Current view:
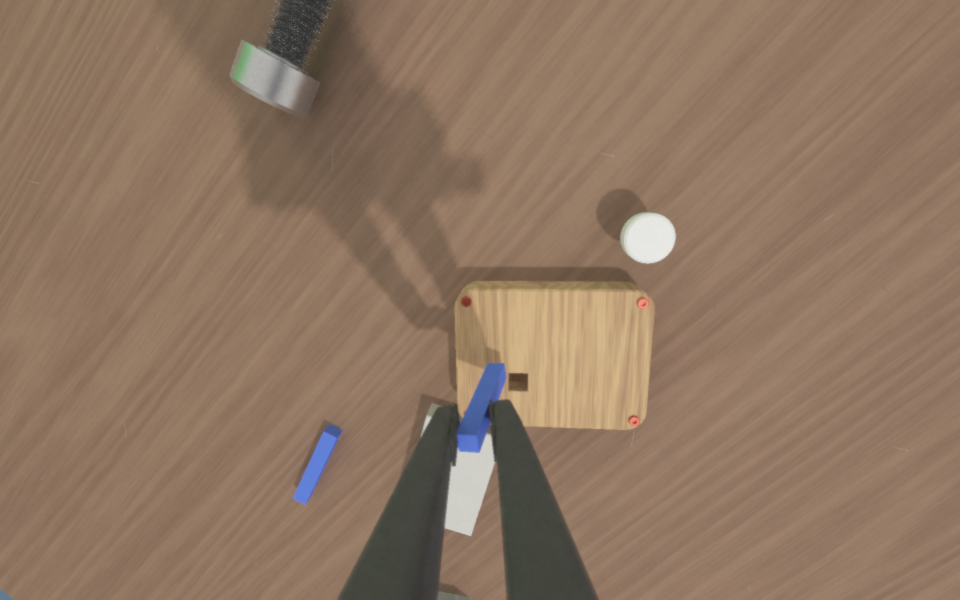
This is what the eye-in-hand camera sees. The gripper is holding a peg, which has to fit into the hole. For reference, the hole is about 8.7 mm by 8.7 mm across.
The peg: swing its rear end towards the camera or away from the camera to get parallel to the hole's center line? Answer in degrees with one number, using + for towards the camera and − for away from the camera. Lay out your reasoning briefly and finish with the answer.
Leading end at (497, 370)
30 mm back along its center line: (479, 413)
If it were straight, that would be at (492, 401)
The difference has a component of 14.2 px away from the camera
At about 2.41 px/mm, that's 14.2 / 2.41 = 5.9 mm
Its rear end leans asin(5.9 / 30) = 11° that way, so its leading end points towards the camera
Answer: +11
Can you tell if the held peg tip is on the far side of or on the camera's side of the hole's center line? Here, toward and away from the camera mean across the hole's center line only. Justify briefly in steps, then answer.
Leading end at (497, 370), hole at (518, 382)
Gap along the axis ≈ 5.6 mm
Pushed straight in, it lands at (497, 365)
Its miss has a component of 14.4 px towards the camera
Scale that way ≈ 2.06 px/mm
Offset = 14.4 / 2.06 = 7.0 mm
Answer: Camera's side
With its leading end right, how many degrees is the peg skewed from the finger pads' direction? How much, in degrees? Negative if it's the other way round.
+17
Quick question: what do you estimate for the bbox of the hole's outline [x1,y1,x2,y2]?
[508, 373, 527, 391]
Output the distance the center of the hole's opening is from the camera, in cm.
20.8 cm
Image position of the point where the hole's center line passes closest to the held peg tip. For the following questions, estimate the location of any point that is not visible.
(517, 387)
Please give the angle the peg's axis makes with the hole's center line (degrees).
14°
